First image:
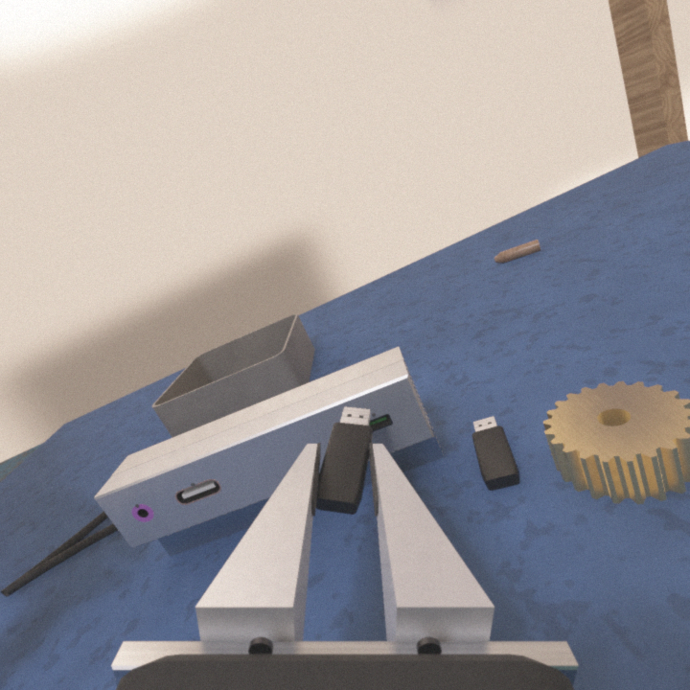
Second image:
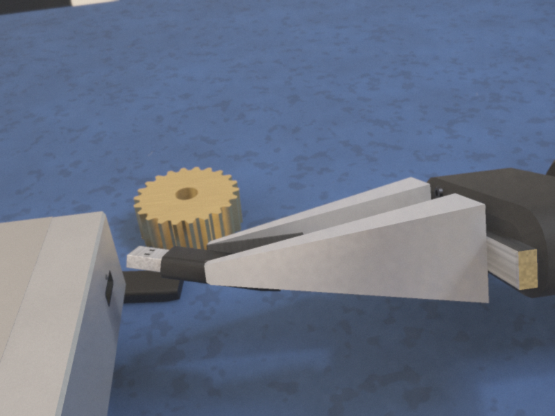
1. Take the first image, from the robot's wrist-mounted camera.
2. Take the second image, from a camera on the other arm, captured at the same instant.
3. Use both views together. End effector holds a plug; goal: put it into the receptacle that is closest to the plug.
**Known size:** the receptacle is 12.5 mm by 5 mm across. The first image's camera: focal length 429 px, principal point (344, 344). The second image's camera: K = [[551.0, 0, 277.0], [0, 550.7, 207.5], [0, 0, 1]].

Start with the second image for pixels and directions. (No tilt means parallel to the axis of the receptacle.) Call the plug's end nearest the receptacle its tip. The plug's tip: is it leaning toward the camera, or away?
away
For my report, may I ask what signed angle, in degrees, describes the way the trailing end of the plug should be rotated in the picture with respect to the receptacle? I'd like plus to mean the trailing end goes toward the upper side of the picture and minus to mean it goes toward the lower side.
+15°
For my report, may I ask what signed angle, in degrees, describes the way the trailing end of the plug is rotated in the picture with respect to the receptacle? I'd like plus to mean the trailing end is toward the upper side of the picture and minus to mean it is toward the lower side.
-15°
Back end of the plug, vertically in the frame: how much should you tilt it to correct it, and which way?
15°, up
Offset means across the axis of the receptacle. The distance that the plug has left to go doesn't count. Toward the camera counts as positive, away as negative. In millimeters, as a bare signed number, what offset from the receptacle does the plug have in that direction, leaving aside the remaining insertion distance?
13.6
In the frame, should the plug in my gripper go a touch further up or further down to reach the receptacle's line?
down
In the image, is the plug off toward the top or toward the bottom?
Top
